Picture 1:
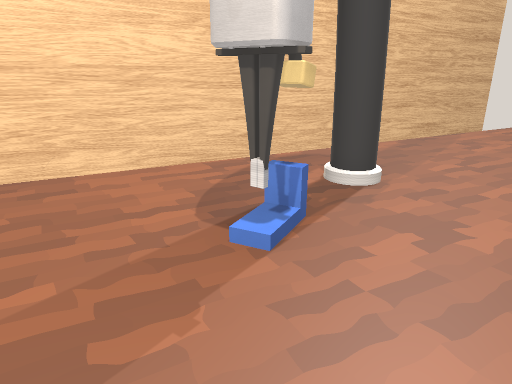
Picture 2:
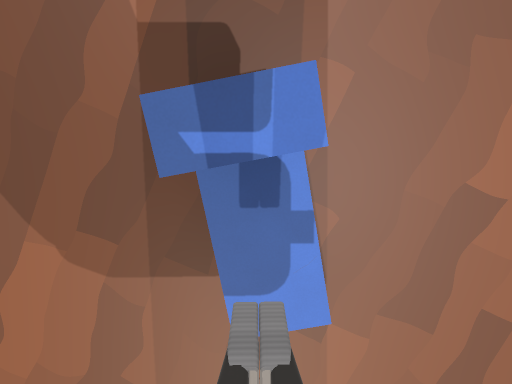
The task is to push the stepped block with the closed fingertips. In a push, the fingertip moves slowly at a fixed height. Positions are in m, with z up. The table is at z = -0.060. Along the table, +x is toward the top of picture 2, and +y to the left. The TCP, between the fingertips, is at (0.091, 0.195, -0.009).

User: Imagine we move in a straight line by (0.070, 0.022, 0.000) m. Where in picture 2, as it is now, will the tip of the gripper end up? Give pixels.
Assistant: (182, 87)

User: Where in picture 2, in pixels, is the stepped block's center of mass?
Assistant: (254, 190)

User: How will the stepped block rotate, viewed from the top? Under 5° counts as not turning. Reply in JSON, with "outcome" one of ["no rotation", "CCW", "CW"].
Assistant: {"outcome": "CW"}

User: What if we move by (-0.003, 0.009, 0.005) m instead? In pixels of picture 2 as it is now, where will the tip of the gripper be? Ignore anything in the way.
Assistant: (231, 332)
